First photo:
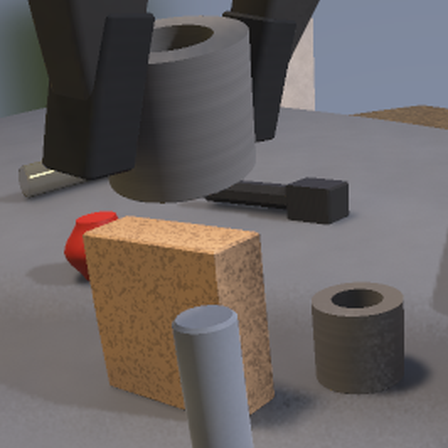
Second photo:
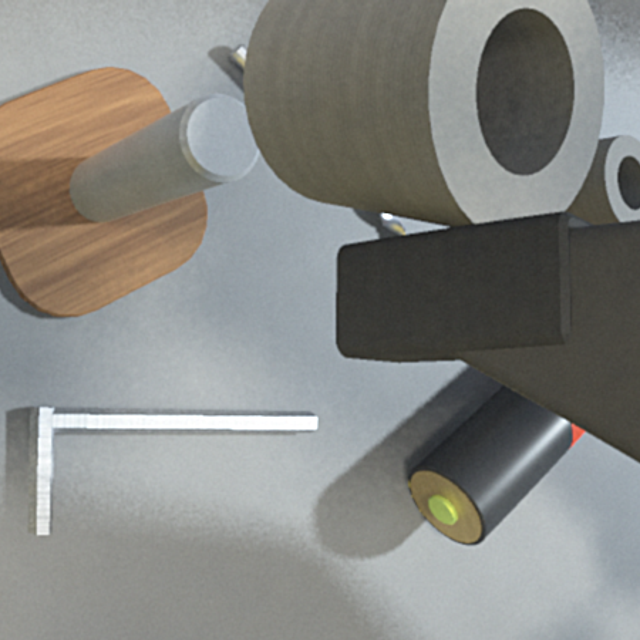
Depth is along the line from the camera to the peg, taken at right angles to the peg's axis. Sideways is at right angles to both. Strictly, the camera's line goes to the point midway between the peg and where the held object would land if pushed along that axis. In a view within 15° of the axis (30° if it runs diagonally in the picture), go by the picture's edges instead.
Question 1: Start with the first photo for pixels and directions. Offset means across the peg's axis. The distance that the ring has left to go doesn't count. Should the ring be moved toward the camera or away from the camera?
toward the camera

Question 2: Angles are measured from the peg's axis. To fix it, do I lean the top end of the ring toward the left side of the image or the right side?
Right side

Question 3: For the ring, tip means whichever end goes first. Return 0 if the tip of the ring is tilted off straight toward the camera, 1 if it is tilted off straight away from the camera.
1

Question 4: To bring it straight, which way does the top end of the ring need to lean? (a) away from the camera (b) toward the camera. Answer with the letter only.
a

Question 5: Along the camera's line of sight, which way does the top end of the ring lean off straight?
Toward the camera

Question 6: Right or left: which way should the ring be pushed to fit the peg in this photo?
It should be pushed to the right.
